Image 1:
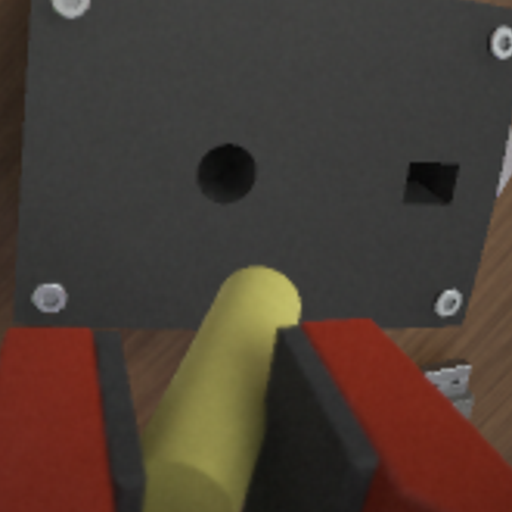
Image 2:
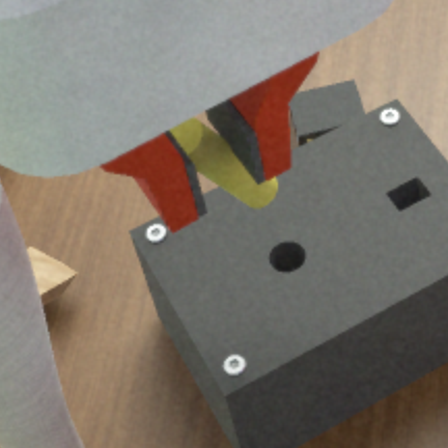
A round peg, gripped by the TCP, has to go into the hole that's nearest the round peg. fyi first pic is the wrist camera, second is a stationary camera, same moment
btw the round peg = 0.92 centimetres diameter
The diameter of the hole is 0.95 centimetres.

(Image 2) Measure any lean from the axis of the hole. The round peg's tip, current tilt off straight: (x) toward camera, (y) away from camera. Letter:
y

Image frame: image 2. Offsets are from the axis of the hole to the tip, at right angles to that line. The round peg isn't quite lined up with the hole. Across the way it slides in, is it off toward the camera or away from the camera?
toward

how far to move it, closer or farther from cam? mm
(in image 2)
farther, 4.7 mm

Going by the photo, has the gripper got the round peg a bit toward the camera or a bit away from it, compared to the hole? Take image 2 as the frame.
A bit toward the camera, 4.7 mm.

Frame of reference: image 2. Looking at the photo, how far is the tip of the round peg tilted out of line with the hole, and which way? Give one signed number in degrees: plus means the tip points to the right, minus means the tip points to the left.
23°

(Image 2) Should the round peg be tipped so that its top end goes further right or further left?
right

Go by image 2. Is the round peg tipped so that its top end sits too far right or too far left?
left

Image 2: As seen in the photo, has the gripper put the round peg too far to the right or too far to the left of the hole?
It has put it too far to the left.

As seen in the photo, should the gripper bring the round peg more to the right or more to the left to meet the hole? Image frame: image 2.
It should bring it more to the right.
